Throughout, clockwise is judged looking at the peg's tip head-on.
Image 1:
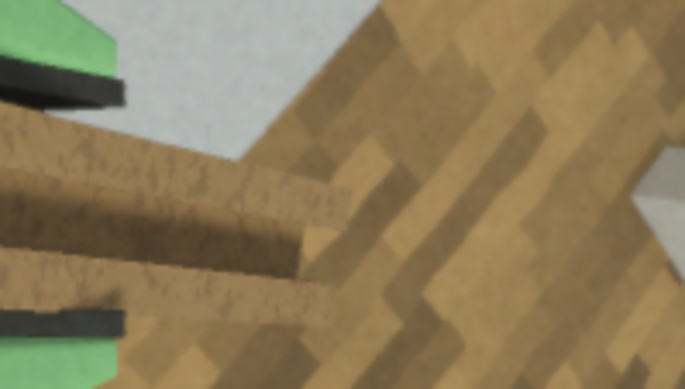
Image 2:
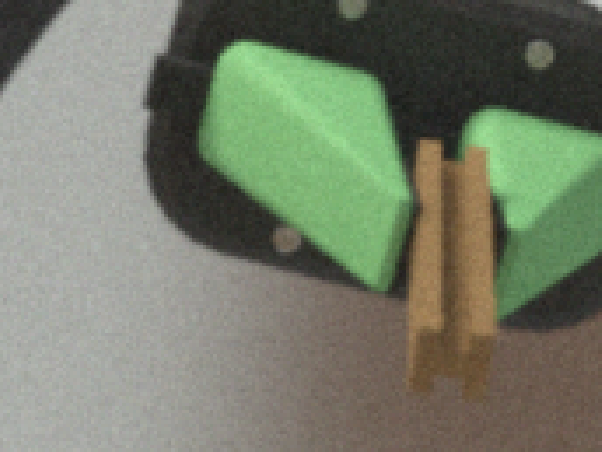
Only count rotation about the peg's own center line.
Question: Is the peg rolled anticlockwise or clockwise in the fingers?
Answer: anticlockwise
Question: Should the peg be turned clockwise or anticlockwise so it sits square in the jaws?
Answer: clockwise
